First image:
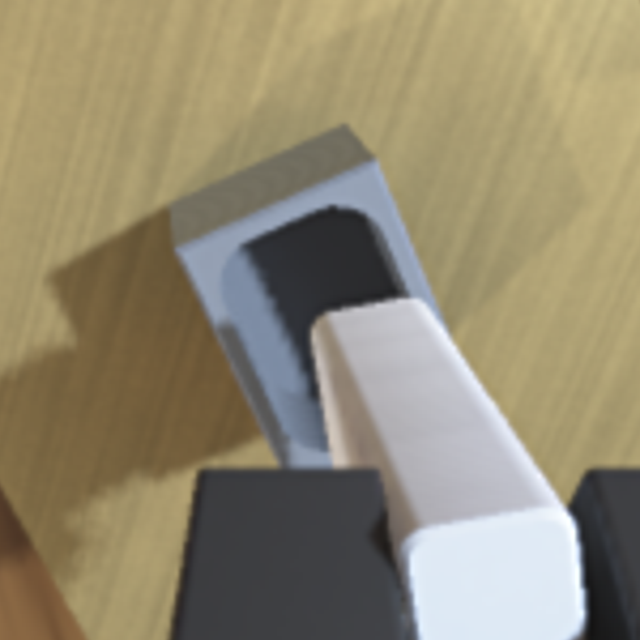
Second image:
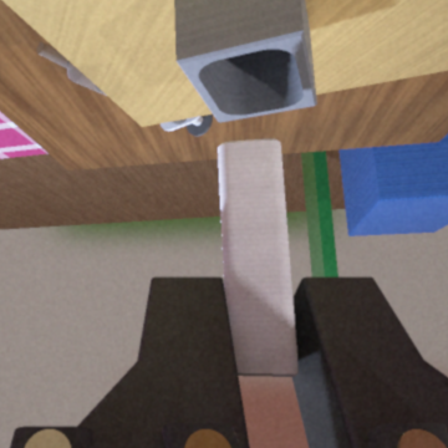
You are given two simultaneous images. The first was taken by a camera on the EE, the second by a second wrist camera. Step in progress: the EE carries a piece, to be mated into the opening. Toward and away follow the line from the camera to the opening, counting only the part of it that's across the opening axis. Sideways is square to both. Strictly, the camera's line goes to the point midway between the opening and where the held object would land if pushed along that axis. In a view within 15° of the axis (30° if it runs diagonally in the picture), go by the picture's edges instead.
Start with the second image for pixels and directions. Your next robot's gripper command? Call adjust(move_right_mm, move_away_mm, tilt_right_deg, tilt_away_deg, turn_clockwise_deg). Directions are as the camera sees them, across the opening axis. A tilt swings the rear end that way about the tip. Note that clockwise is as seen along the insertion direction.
adjust(1.5, 1.0, 0, 0, -14)

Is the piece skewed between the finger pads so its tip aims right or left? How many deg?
0 degrees

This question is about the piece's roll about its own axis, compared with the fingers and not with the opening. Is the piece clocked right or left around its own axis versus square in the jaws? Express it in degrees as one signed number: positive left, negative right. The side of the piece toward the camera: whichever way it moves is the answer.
12

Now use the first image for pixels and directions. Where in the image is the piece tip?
[380, 398]

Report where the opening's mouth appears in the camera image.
[331, 332]

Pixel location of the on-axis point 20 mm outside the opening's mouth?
[379, 444]

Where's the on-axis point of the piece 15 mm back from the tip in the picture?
[429, 501]

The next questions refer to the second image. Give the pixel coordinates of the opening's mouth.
[253, 86]

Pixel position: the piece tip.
[246, 157]

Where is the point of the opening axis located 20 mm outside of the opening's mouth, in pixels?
[261, 214]

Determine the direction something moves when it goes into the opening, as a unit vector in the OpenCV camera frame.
[0.00, -0.97, 0.22]

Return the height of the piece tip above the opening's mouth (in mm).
11

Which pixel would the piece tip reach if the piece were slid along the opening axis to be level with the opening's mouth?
[242, 85]

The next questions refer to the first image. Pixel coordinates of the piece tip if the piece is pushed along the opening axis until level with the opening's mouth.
[352, 338]
